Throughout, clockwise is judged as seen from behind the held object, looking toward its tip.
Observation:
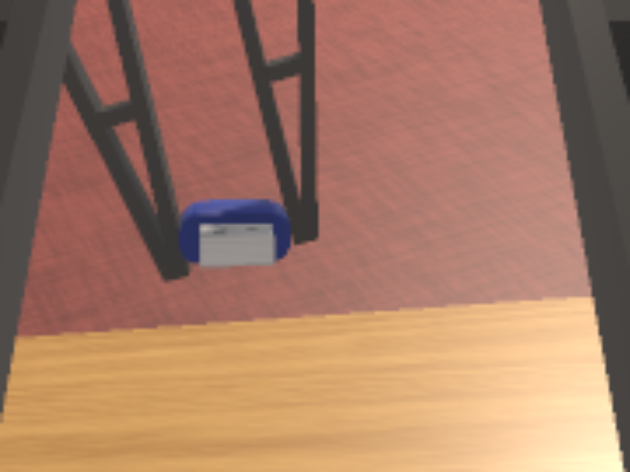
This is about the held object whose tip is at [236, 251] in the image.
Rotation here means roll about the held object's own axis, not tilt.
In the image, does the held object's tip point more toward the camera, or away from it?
Toward
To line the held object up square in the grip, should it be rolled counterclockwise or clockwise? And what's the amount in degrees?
Clockwise, 13.9°
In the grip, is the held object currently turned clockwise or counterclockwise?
Counterclockwise
